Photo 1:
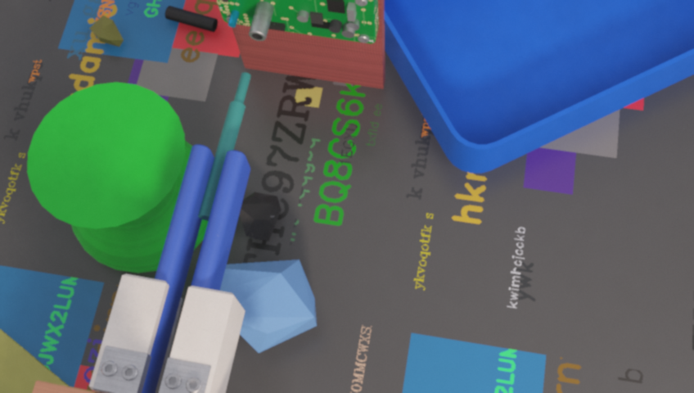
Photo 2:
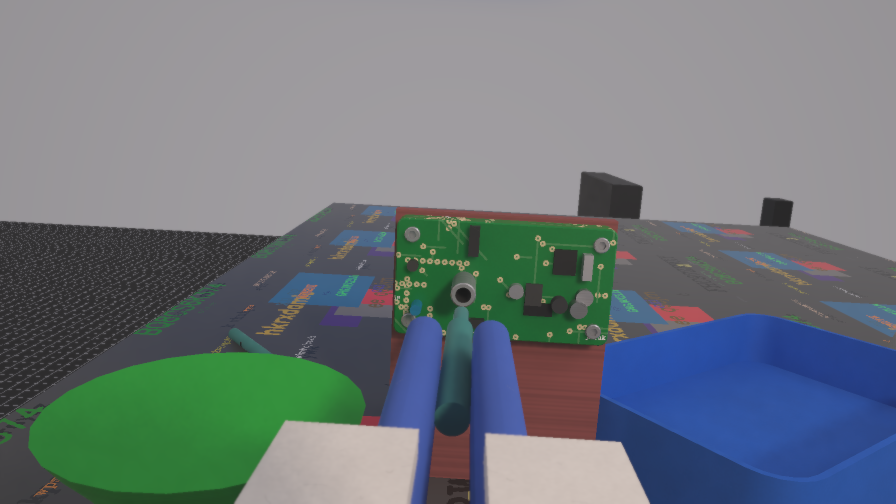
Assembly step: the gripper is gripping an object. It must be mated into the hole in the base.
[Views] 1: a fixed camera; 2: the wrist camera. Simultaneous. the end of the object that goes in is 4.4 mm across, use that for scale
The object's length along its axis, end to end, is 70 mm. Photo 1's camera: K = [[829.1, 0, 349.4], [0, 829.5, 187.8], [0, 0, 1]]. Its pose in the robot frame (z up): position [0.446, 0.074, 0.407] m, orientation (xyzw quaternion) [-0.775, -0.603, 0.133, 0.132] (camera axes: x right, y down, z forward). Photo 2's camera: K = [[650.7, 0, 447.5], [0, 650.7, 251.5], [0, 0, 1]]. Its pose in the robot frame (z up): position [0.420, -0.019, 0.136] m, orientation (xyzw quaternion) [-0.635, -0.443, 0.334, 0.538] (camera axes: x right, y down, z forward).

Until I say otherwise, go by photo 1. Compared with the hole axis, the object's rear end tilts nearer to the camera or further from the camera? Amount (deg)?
0 degrees

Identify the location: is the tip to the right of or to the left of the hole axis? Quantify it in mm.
Left, 0.2 mm
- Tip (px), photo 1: (246, 74)
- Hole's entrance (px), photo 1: (257, 36)
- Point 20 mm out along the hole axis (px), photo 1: (246, 74)
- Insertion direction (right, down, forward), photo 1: [0.19, -0.92, 0.35]
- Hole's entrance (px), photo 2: (463, 295)
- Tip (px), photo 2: (461, 313)
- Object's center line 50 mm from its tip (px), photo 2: (455, 379)
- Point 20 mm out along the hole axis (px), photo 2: (462, 313)
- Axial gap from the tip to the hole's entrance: 20.1 mm
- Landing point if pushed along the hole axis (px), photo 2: (462, 295)
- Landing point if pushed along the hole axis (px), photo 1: (256, 36)
